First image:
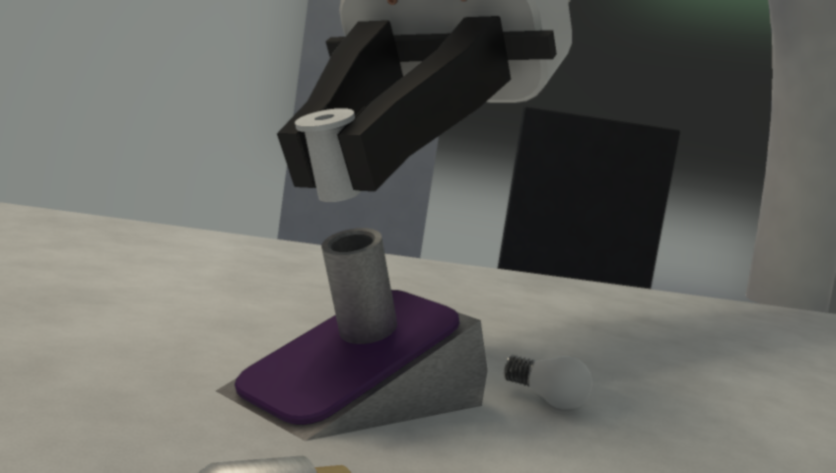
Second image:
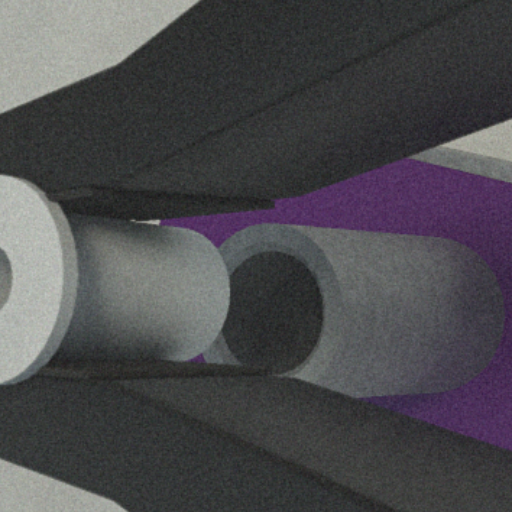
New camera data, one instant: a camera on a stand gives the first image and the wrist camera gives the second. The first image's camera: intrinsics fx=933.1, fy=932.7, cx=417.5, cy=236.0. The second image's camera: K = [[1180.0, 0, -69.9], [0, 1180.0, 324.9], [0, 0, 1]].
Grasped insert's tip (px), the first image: (339, 194)
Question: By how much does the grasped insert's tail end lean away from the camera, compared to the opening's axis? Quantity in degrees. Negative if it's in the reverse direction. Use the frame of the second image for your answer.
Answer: -2
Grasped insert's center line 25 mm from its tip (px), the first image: (326, 129)
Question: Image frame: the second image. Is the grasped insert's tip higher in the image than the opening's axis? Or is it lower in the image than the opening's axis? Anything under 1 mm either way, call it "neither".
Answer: Higher
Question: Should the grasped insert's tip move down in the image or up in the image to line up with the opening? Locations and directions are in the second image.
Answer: Down
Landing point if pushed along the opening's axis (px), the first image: (348, 239)
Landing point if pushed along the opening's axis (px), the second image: (273, 297)
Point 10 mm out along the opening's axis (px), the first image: (346, 217)
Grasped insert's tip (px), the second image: (174, 295)
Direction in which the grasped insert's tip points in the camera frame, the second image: [0.77, 0.04, 0.63]
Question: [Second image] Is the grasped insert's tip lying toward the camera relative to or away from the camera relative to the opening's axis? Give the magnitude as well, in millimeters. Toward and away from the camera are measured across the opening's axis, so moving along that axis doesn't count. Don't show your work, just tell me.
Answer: Toward, 1.3 mm
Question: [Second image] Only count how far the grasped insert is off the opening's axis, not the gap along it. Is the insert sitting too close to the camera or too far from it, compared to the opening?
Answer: Too close
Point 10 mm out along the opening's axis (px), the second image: (212, 312)
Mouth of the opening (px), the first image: (351, 241)
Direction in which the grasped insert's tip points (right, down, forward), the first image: [0.16, 0.92, 0.37]
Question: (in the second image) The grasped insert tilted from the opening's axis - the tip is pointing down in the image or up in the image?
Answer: Down
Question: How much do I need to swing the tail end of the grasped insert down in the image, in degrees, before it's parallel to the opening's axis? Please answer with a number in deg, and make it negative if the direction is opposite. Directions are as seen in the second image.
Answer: 2
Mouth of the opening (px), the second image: (264, 313)
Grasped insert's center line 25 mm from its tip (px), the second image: (19, 282)
